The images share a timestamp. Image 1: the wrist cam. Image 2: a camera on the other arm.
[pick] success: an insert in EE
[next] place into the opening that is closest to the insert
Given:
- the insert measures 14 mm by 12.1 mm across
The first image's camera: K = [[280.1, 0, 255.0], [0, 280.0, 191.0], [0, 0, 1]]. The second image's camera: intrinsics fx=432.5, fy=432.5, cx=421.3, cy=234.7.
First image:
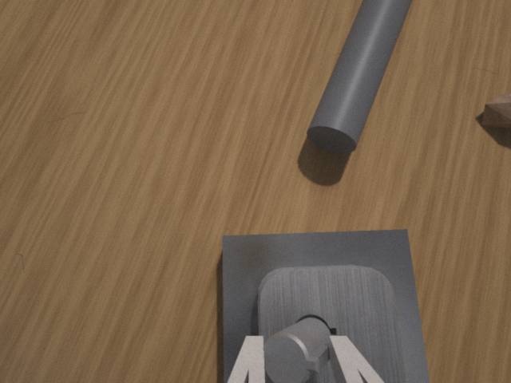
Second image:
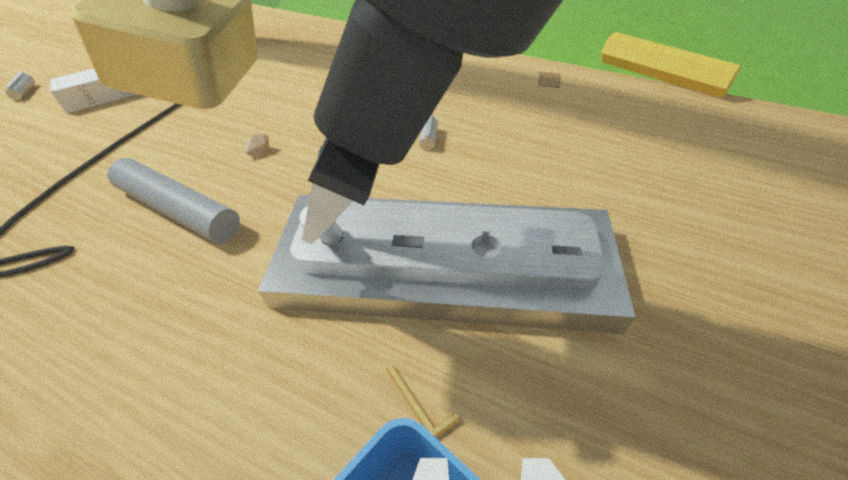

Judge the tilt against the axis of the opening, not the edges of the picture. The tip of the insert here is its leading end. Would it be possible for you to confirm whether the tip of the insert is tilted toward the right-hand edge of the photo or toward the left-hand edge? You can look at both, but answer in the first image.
It is tilted toward the right-hand edge.

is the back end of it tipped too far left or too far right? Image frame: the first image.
left

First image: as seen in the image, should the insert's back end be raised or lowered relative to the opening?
it should be lowered.

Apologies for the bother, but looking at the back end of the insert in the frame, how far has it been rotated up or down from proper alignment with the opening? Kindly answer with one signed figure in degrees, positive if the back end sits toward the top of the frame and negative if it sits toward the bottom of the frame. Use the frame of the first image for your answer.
+4°
